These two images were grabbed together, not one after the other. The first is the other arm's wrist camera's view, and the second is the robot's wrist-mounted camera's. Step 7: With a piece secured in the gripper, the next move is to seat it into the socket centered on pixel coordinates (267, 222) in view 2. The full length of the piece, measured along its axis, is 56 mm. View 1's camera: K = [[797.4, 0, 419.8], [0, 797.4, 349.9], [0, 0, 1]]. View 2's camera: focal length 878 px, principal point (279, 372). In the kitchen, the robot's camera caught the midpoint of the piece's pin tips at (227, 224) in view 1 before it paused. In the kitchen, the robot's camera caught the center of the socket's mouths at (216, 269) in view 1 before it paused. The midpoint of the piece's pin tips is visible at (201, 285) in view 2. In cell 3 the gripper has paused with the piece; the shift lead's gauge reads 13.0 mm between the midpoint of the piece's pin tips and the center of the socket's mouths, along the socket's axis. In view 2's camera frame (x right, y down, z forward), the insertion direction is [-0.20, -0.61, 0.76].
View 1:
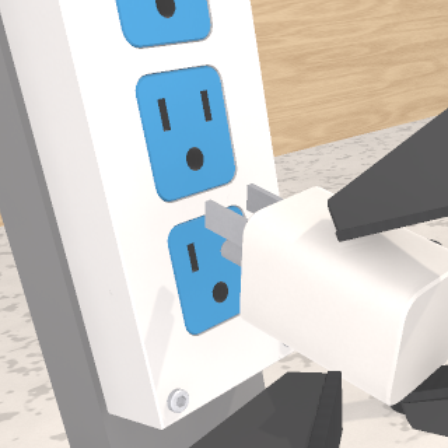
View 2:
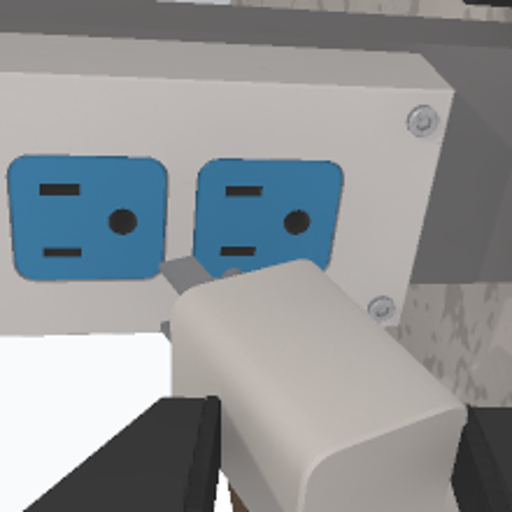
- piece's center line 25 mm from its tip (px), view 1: (312, 269)
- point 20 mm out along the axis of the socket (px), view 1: (276, 279)
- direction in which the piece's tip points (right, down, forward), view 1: [-0.82, -0.45, 0.36]
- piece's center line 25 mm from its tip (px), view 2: (269, 364)
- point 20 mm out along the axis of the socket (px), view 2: (289, 277)
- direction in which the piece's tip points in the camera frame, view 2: [-0.50, -0.58, 0.64]
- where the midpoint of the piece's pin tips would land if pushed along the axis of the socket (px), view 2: (191, 248)
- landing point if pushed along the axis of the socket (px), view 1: (187, 220)
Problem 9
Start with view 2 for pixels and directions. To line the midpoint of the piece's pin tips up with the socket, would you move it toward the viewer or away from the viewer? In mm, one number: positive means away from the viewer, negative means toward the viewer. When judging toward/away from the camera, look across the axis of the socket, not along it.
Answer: -0.4
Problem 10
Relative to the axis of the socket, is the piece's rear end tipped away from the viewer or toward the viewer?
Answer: away
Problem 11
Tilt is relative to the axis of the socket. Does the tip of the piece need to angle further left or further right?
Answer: Further right
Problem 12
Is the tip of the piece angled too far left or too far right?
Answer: Too far left
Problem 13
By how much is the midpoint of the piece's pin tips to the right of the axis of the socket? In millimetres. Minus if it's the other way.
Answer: -15.3
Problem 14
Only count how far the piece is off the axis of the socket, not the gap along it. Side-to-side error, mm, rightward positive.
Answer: -15.3 mm
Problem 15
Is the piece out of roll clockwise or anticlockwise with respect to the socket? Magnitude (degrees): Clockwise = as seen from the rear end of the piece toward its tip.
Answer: 3.1 degrees anticlockwise
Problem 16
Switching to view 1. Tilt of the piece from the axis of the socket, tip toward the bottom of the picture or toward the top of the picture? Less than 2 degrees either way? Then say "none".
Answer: up
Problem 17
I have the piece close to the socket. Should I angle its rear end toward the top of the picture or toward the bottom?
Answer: Top
